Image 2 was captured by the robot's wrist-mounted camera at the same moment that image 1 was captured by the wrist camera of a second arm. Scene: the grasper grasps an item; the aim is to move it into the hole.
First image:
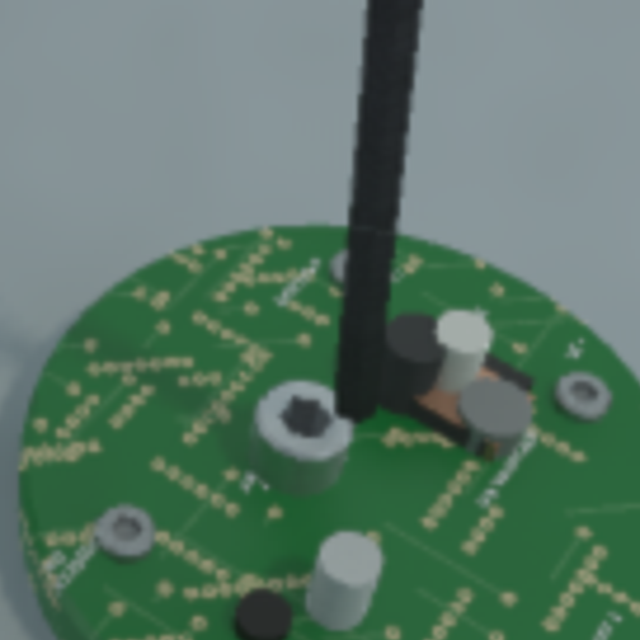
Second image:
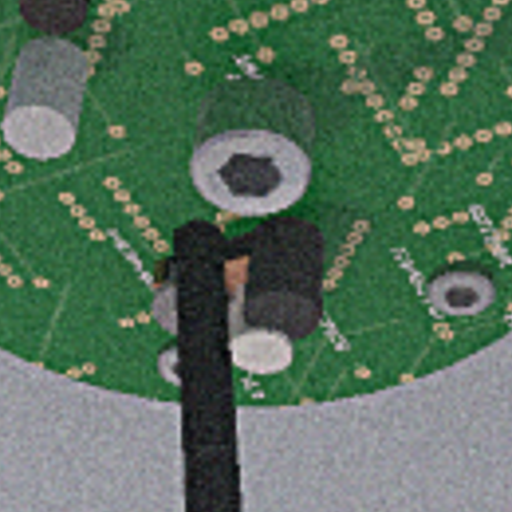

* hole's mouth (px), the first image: (306,416)
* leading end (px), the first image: (354,408)
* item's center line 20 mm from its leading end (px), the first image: (371,232)
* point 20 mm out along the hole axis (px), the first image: (348,262)
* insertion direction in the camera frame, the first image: [-0.07, 0.60, 0.80]
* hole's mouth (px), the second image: (250,176)
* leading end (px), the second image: (198,236)
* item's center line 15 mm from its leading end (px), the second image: (206,391)
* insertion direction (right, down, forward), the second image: [0.14, -0.77, 0.62]
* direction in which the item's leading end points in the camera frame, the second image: [0.02, -0.73, 0.68]
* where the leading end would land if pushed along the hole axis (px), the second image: (203,193)
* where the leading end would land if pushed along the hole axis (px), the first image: (345,438)

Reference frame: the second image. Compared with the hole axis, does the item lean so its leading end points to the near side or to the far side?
far side

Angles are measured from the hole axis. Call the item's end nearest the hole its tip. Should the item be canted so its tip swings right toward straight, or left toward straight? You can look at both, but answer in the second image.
Right

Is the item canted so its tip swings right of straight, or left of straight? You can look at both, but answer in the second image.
Left

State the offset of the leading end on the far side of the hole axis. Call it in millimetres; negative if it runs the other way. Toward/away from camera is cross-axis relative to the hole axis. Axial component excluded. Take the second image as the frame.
2.2

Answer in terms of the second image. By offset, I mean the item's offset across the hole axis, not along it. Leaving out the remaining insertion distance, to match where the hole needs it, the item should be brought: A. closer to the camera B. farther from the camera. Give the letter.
A

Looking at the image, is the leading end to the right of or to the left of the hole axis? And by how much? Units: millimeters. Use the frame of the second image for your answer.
3.2 mm left

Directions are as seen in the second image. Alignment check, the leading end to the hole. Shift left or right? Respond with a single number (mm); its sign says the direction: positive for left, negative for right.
-3.2

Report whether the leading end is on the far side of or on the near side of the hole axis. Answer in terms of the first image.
near side
